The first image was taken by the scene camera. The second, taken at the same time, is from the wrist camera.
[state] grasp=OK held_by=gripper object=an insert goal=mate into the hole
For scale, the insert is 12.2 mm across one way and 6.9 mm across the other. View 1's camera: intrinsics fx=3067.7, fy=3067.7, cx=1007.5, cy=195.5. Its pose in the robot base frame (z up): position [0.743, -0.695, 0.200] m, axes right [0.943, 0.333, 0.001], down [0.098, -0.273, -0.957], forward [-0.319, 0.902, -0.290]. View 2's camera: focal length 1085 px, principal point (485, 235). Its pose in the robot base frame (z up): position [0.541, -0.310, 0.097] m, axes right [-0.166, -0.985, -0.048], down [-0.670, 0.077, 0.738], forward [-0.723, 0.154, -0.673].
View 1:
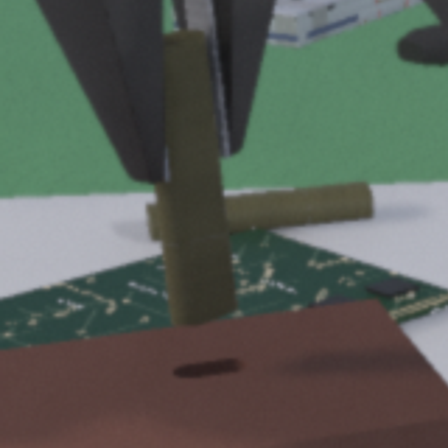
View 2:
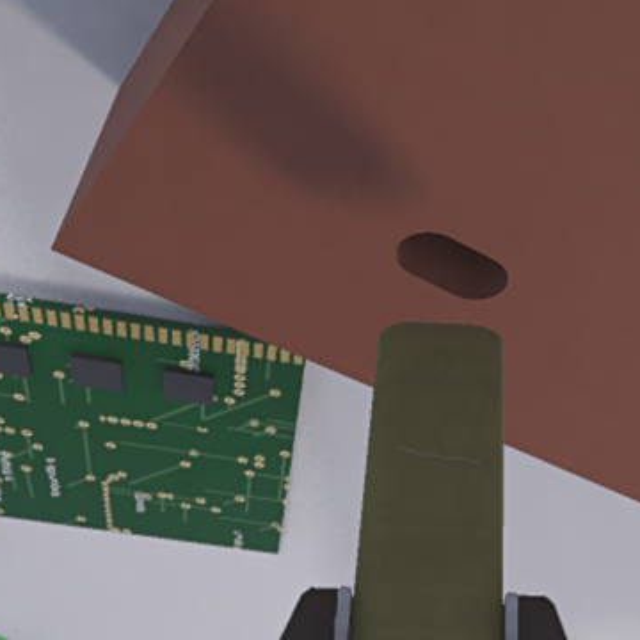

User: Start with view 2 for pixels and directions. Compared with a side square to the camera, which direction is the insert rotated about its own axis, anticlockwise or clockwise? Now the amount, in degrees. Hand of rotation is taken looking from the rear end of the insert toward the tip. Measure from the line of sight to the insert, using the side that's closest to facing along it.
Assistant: 0°
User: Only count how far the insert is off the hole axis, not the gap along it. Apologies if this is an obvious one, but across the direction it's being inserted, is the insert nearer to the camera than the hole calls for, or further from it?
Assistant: further
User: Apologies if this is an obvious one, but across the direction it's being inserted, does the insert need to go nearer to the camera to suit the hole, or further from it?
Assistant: nearer
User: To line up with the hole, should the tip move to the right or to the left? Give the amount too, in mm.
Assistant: Right, 0.4 mm
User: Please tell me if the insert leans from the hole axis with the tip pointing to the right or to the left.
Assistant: Left
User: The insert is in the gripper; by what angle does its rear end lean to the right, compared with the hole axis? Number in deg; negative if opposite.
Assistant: +2
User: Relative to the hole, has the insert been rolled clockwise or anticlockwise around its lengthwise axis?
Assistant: Anticlockwise
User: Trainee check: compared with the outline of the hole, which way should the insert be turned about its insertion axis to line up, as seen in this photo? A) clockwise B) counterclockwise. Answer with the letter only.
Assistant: A
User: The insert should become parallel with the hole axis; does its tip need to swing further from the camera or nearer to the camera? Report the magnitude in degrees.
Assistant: Further, 1°
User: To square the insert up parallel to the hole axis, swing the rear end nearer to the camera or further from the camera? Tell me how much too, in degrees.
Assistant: Nearer, 1°
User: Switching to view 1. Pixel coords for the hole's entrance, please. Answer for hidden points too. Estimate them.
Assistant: (210, 368)
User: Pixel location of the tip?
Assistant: (204, 314)
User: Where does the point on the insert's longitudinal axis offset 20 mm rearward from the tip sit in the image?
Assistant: (190, 199)
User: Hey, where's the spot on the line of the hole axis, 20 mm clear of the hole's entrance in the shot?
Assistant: (201, 253)
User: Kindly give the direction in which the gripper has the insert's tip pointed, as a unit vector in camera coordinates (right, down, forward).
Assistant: [0.04, 0.95, 0.31]
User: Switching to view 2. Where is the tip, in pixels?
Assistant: (440, 344)
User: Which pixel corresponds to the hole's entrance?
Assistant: (452, 267)
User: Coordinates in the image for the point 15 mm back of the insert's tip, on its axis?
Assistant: (433, 485)
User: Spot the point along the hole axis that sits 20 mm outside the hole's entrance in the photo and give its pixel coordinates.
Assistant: (436, 437)
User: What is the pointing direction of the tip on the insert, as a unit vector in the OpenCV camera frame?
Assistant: [0.01, -0.75, 0.66]
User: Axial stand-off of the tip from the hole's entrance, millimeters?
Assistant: 9.1 mm
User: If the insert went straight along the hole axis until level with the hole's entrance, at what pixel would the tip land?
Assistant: (447, 272)
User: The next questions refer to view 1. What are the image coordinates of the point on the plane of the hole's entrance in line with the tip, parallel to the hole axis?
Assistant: (209, 366)
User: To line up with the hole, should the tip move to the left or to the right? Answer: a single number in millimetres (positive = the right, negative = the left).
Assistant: +0.2
